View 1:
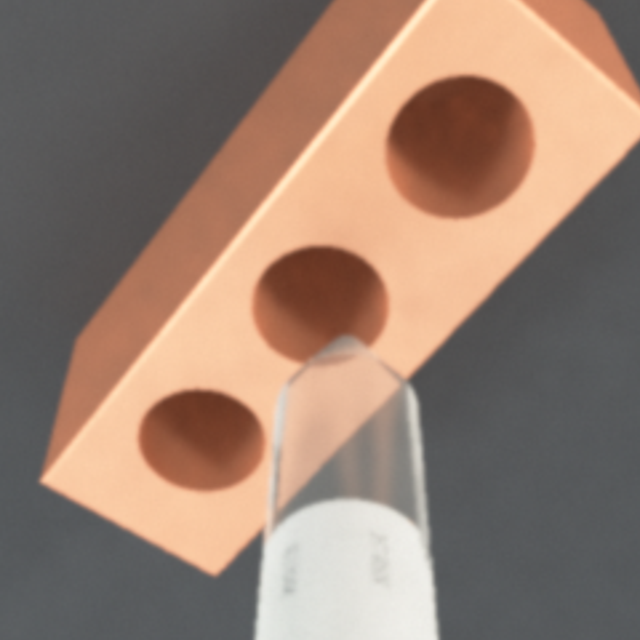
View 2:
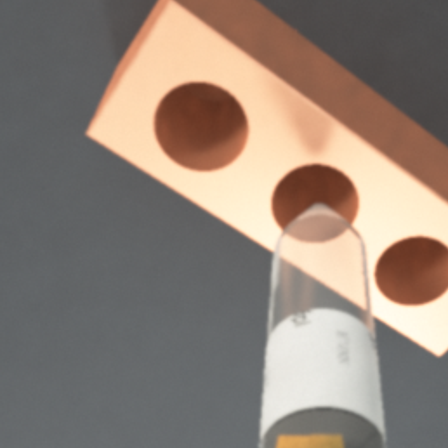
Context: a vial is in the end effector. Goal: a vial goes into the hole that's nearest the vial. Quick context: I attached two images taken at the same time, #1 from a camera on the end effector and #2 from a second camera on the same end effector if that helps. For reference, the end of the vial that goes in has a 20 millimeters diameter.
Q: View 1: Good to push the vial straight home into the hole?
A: No. Move the vial 4 mm left and 1 mm to the near side. Then push it straight in.

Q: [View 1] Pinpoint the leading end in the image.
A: (346, 350)

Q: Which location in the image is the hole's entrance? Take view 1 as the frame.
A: (320, 307)

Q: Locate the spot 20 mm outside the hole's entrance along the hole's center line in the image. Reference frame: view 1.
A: (322, 378)

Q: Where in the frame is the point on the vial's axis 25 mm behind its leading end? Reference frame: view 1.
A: (346, 444)

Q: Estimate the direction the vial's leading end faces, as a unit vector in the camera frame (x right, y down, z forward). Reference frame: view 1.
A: [0.00, -0.62, 0.78]

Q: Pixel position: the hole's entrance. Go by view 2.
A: (315, 204)

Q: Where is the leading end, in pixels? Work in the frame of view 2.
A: (319, 213)

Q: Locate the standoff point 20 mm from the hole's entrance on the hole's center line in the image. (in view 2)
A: (318, 246)

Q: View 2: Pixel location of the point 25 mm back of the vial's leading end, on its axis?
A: (320, 274)

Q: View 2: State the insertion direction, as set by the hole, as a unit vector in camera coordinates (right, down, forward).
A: [-0.03, -0.60, 0.80]

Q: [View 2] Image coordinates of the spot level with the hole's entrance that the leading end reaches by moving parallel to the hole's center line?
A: (317, 190)

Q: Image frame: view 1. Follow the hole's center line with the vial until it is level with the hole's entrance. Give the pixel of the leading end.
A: (344, 311)

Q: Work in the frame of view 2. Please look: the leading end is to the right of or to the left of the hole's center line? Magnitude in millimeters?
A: 1 mm right

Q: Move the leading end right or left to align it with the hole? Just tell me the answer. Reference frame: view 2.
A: left
